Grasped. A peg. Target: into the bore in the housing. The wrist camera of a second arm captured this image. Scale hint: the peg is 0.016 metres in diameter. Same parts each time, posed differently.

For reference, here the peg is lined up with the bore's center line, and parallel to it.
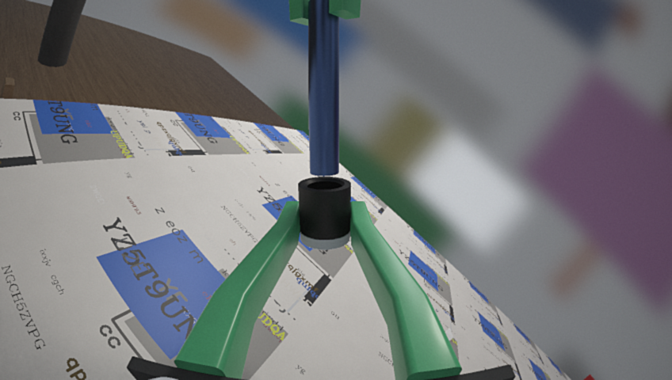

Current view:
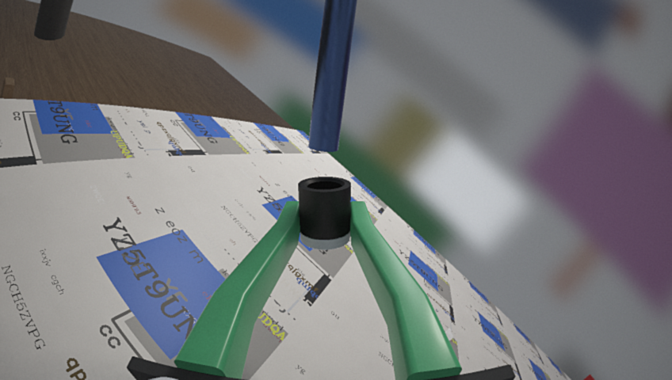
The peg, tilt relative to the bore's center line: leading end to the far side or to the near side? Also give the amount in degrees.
Far side, 4°
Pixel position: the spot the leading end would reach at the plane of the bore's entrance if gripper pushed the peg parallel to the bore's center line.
(323, 183)
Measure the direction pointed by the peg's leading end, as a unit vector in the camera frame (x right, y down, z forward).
[-0.12, 0.92, 0.37]

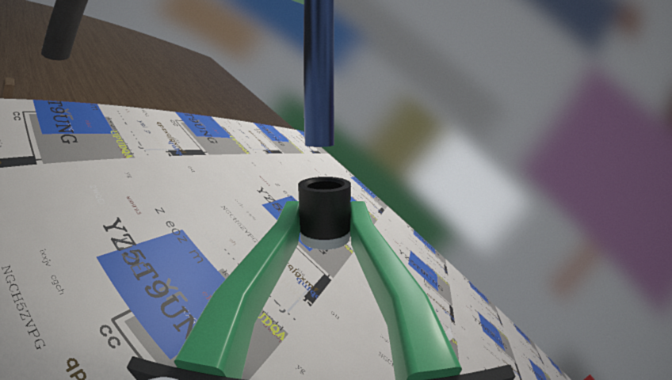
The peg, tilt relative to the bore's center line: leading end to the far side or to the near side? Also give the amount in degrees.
Near side, 1°
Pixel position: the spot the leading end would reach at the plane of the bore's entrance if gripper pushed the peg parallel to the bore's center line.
(320, 182)
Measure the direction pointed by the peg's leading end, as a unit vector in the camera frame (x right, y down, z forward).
[0.00, 0.96, 0.29]

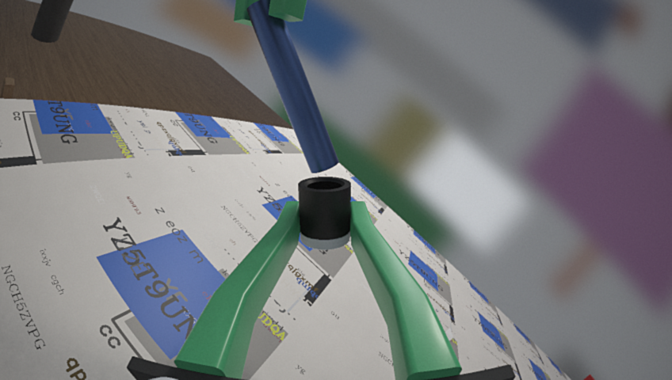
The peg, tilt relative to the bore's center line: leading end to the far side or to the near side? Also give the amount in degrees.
Far side, 1°
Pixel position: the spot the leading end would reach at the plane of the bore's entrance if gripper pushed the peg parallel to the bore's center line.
(325, 185)
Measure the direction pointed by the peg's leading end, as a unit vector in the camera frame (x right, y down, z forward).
[0.35, 0.88, 0.32]

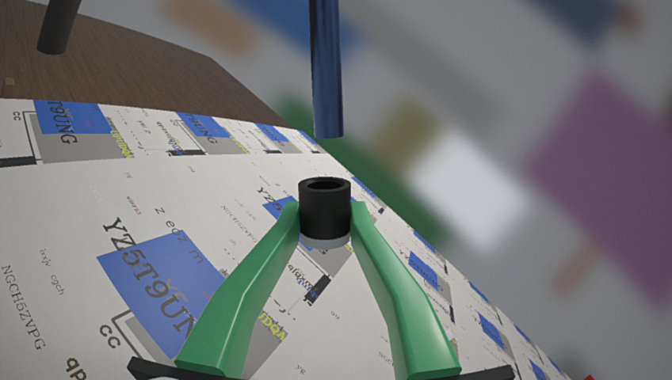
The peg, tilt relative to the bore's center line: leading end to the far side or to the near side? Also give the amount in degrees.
Far side, 1°
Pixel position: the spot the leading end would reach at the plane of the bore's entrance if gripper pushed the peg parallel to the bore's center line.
(329, 181)
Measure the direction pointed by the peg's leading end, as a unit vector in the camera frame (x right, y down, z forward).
[0.04, 0.94, 0.33]

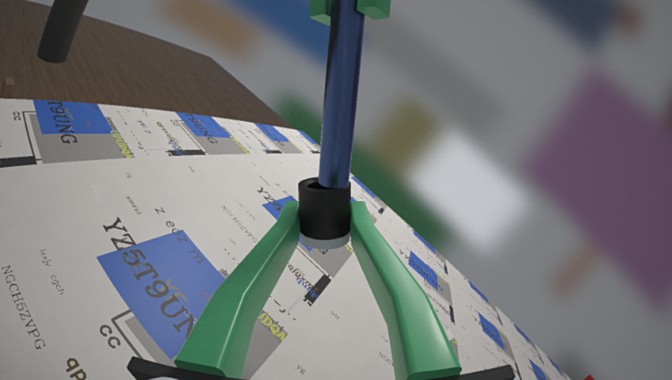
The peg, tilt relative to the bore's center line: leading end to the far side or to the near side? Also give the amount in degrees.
Far side, 5°
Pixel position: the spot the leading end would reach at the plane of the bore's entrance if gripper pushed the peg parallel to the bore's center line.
(333, 188)
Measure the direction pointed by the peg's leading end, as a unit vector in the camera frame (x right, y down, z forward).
[-0.08, 0.92, 0.38]

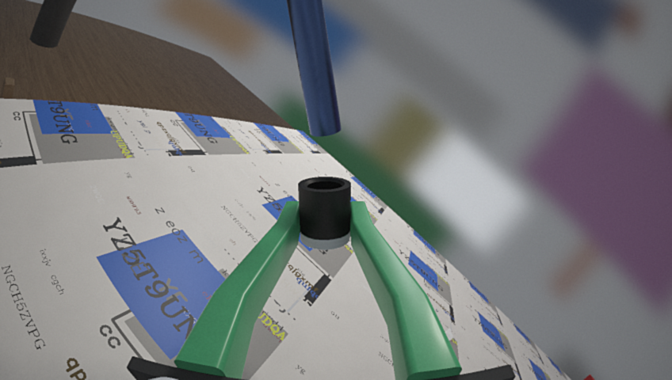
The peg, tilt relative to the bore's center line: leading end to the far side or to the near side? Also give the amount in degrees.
Far side, 13°
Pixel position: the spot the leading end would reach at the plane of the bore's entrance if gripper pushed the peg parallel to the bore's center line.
(326, 186)
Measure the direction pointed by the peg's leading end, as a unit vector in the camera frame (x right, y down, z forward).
[0.14, 0.85, 0.51]

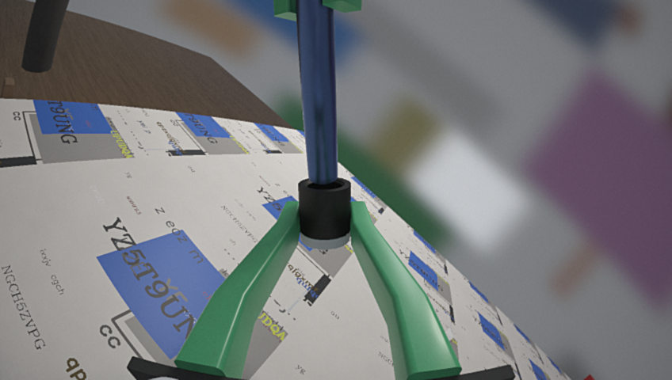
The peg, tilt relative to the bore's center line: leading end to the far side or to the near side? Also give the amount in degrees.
Far side, 19°
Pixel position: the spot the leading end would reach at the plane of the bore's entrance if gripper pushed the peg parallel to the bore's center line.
(323, 185)
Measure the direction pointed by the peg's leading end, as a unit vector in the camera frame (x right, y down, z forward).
[0.02, 0.80, 0.60]
